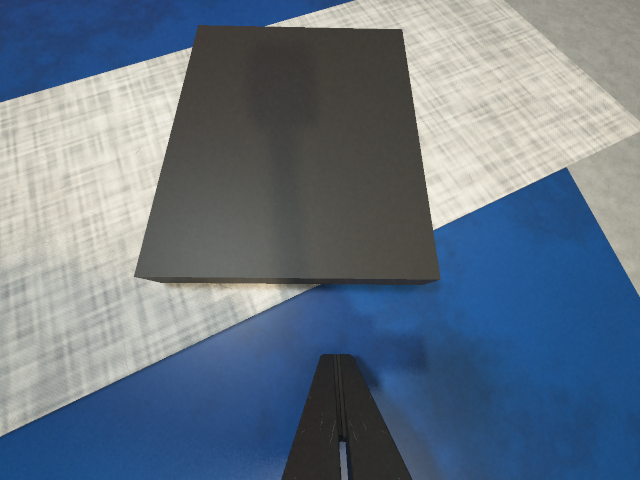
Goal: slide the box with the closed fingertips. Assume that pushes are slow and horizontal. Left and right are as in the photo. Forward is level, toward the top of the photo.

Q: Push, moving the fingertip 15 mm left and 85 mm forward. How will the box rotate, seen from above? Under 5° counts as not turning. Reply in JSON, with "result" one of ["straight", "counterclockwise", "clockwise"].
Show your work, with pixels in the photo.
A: The push goes from (336, 356) to (308, 202).
In the photo, it goes mostly up.
The center of mass is at (297, 139).
The push's line passes through the center of mass.
Pushing up, through the center of mass, slides it with almost no turn.
Answer: {"result": "straight"}
